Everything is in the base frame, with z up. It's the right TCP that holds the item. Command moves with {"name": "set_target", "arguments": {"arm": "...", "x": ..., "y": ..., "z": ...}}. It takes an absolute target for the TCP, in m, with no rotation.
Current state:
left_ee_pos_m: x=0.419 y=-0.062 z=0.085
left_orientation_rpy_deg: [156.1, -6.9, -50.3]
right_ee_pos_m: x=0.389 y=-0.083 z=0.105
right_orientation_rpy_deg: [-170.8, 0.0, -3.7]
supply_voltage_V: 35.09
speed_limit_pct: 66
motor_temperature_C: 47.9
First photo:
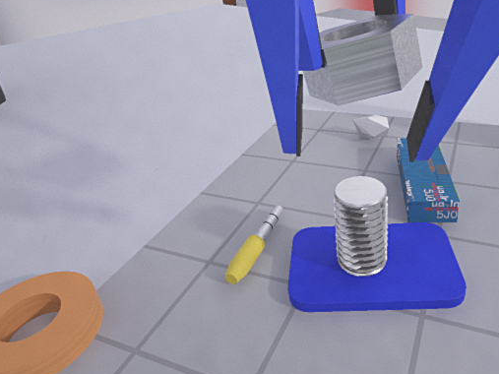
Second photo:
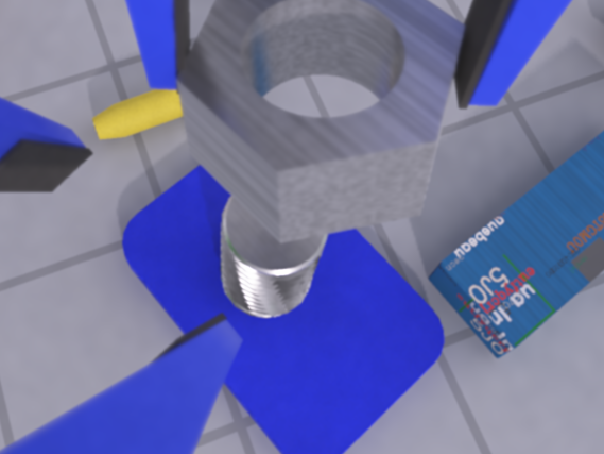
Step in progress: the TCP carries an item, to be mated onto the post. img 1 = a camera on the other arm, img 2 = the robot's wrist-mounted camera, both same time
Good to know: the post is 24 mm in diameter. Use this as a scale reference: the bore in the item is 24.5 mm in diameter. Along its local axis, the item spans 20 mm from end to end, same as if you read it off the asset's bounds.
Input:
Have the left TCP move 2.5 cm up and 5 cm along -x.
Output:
{"name": "set_target", "arguments": {"arm": "left", "x": 0.369, "y": -0.062, "z": 0.110}}
